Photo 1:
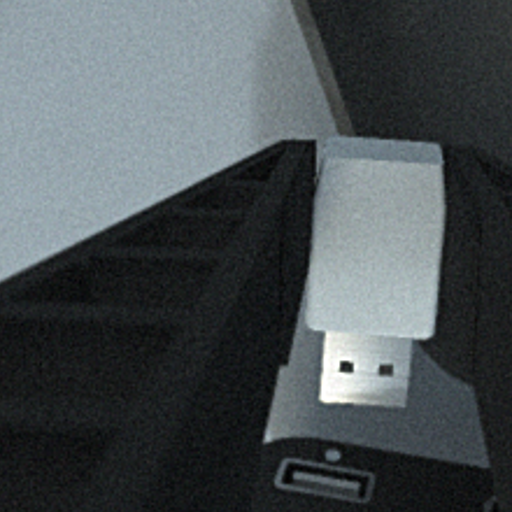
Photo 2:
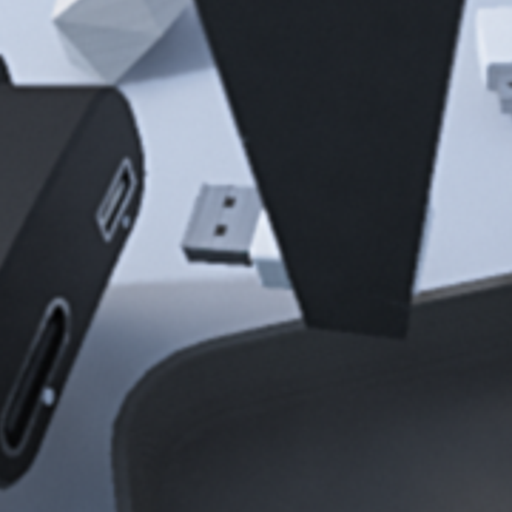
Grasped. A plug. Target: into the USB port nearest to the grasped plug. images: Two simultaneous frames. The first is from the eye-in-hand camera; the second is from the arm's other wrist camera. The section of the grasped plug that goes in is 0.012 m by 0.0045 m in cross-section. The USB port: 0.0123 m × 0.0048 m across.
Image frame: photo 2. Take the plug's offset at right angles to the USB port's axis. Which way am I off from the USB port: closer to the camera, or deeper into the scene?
Closer to the camera.

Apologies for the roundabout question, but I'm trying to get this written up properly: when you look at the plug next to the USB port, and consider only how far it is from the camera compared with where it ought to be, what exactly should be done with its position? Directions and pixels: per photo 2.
Move it farther from the camera

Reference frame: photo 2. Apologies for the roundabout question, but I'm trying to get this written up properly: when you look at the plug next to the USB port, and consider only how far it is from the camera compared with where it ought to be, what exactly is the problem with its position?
It's too close to the camera

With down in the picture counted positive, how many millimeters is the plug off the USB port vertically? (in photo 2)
3.1 mm

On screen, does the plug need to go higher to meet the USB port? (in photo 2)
Yes

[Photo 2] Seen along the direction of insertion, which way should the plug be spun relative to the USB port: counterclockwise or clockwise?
It should be spun clockwise.

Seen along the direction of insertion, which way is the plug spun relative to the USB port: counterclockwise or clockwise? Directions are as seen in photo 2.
It's spun counterclockwise.

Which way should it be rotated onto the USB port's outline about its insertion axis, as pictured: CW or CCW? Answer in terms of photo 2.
CW
